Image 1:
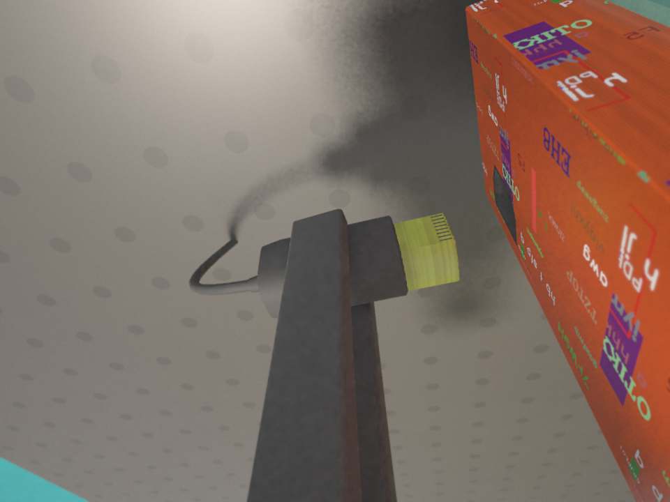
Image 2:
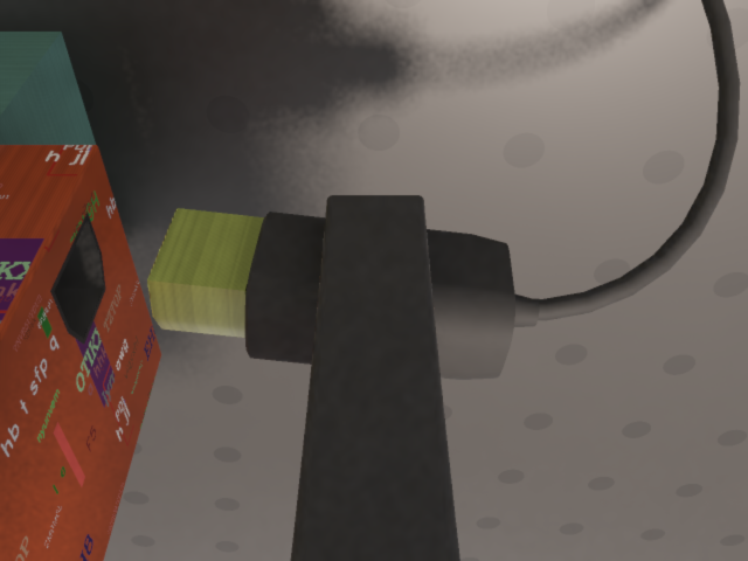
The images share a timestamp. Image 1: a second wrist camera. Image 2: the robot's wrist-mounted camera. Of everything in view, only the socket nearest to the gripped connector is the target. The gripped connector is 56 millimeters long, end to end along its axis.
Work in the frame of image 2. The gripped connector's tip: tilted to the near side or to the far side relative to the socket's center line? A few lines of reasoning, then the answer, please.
Tip at (166,273)
50 mm back along its center line: (463,305)
If it were straight, that would be at (466,273)
The difference has a component of 1.1 px to the far side
At about 0.74 px/mm, that's 1.1 / 0.74 = 1.5 mm
Its tail end leans asin(1.5 / 50) = 2° that way, so its tip points to the near side
Answer: near side
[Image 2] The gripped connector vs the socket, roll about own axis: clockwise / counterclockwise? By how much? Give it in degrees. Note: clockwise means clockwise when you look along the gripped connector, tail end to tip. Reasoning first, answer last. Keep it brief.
Across its tip, its midline runs from (162,242) to (170,302)
Matched to the socket, that would run from (162,242) to (170,302)
So it's rolled about 0°
Answer: 0°
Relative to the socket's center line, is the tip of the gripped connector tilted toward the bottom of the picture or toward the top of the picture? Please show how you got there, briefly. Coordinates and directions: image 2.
Tip at (166,273)
50 mm back along its center line: (463,305)
If it were straight, that would be at (466,273)
The difference has a component of 32.1 px toward the bottom of the picture
At about 5.96 px/mm, that's 32.1 / 5.96 = 5.4 mm
Its tail end leans asin(5.4 / 50) = 6° that way, so its tip points toward the top of the picture
Answer: up
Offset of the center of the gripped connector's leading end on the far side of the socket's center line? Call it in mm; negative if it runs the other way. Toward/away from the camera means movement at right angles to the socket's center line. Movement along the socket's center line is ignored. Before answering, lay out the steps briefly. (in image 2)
Image 2: tip at (166,273), socket at (83,284)
Image 1: tip at (450,243), socket at (503,201)
Let g be the gap along the axis, d the offset away from image 2's camera, and s the offset downward in image 2
s ≈ -1.8 mm
In image 2 it looks 12.8 mm out along the axis: 0.93 g + 0.37 d = 12.8
In image 1 it looks 8.0 mm across the axis (down is positive): -0.99 d - 0.12 s = 8.0
Solving: g = 16.9 mm, d = -7.9 mm
Answer: -7.9
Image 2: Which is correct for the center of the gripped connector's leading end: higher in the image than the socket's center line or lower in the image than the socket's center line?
higher
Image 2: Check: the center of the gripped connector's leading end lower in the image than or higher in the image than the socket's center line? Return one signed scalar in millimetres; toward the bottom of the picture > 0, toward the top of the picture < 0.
-1.8
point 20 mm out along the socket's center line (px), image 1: (433,220)
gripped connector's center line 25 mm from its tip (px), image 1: (367,260)
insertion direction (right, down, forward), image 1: [0.94, -0.24, -0.23]
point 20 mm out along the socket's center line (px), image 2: (195,284)
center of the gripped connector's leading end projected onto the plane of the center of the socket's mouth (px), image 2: (64,273)
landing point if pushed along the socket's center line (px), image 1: (510,228)
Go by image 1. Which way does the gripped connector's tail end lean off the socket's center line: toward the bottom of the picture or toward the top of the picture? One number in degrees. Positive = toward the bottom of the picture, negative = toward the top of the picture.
-2
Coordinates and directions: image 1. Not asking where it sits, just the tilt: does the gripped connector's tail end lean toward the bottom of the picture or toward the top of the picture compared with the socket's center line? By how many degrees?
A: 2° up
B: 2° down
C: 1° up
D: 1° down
A
